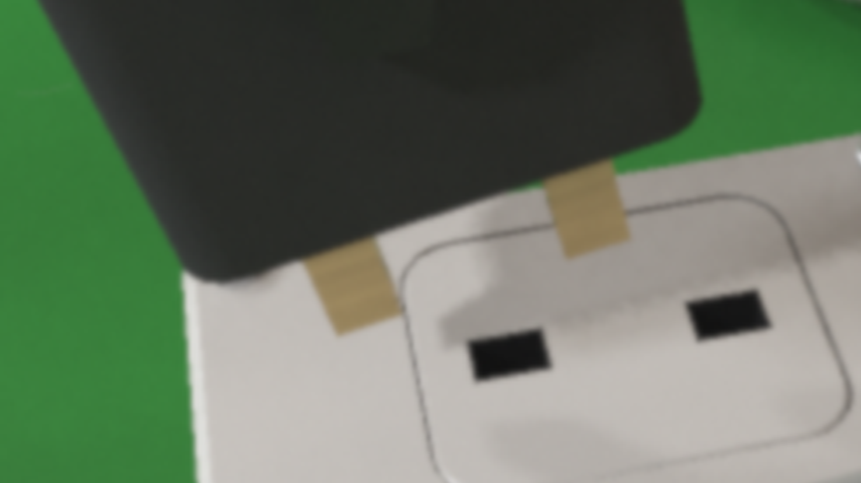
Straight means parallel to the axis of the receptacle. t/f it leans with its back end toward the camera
true
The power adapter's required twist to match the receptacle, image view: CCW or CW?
CW
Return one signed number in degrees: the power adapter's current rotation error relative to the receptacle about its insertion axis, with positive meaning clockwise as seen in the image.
-3
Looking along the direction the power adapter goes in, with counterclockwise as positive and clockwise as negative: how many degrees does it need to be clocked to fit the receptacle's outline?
-3°
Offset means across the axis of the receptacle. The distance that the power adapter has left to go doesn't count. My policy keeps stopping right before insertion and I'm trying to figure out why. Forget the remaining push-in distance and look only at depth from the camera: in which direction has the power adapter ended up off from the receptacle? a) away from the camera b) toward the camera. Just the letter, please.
b
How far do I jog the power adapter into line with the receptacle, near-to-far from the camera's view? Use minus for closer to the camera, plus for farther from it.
+1.8 mm
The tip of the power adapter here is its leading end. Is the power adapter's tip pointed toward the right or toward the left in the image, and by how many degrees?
Toward the right, 9°
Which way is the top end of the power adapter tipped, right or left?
It's tipped left.
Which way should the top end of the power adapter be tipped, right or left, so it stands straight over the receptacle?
It should be tipped right.
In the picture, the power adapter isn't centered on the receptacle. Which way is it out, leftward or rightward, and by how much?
Leftward, 12.8 mm
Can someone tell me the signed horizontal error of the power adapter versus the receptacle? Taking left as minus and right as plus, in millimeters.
-12.8 mm
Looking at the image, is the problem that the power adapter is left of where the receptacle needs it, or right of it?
It's left of it.
